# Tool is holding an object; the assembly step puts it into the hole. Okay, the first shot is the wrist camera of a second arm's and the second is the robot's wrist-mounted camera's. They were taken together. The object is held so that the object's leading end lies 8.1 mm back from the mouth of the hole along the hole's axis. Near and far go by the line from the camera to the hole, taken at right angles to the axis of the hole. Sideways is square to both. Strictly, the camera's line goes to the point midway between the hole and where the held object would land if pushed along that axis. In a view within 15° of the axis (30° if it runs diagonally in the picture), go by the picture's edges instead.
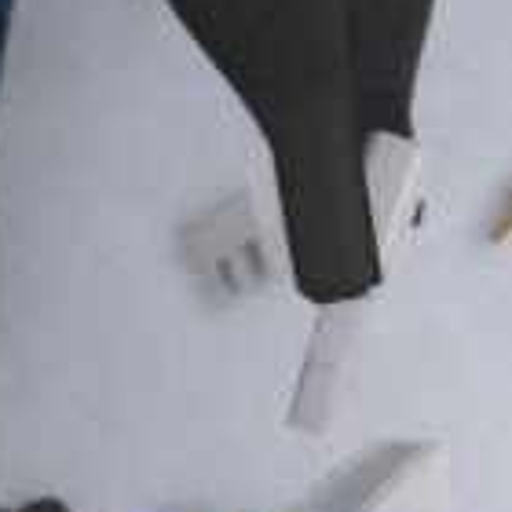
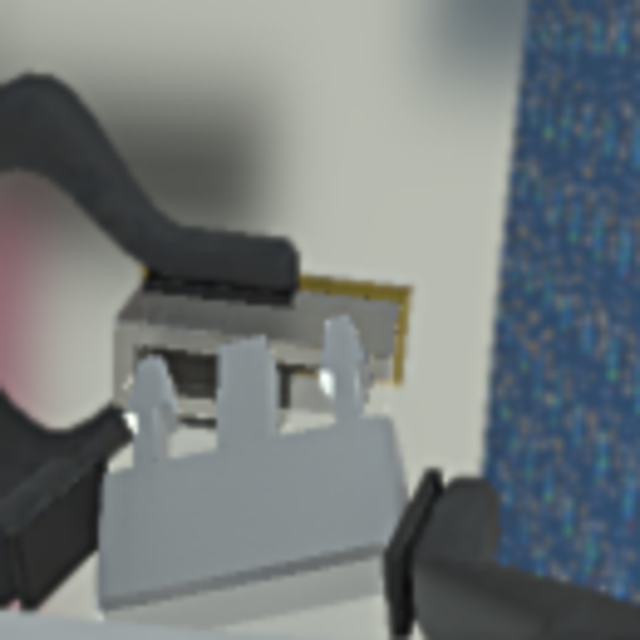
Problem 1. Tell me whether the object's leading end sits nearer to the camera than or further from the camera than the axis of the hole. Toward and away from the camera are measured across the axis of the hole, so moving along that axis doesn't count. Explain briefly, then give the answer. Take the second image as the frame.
The second image: leading end at (247, 353), hole at (247, 381)
The first image: leading end at (316, 414), hole at (369, 474)
Let g be the gap along the axis, d the offset away from the second image's camera, and s the offset to the right in the second image
s ≈ -1.4 mm
In the second image it looks -3.3 mm out along the axis: 0.45 g + 0.89 d + 0.01 s = -3.3
In the first image it looks 8.8 mm out along the axis: 0.96 g - 0.19 d + 0.23 s = 8.8
Solving: g = 8.0 mm, d = -7.7 mm
So: nearer

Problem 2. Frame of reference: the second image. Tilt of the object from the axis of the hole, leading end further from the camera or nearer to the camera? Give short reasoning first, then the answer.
Leading end at (247, 353)
30 mm back along its center line: (253, 543)
If it were straight, that would be at (198, 469)
The difference has a component of 57.2 px further from the camera
At about 8.08 px/mm, that's 57.2 / 8.08 = 7.1 mm
Its rear end leans asin(7.1 / 30) = 14° that way, so its leading end points nearer to the camera
So: nearer

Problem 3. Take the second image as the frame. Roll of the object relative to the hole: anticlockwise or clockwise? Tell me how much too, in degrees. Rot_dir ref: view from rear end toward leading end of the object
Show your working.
Across its leading end, its midline runs from (144, 375) to (353, 330)
Matched to the hole, that would run from (138, 351) to (356, 354)
So it's rolled about 17° anticlockwise
So: anticlockwise, 17°

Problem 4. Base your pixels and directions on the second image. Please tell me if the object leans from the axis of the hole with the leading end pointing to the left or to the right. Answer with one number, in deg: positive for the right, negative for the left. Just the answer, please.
-16

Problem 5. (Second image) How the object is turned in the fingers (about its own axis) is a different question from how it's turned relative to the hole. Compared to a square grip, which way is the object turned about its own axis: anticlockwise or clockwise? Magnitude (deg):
anticlockwise, 3°
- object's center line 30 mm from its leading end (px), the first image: (383, 207)
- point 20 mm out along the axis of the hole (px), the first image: (359, 330)
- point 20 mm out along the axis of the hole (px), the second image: (219, 452)
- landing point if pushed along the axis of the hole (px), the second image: (258, 328)
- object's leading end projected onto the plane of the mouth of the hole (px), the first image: (321, 470)

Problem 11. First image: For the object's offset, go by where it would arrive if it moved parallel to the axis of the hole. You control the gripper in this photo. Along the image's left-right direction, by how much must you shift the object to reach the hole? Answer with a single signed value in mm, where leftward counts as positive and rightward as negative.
-6.7 mm

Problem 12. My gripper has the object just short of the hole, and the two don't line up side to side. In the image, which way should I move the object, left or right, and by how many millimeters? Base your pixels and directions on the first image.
Right, 6.7 mm
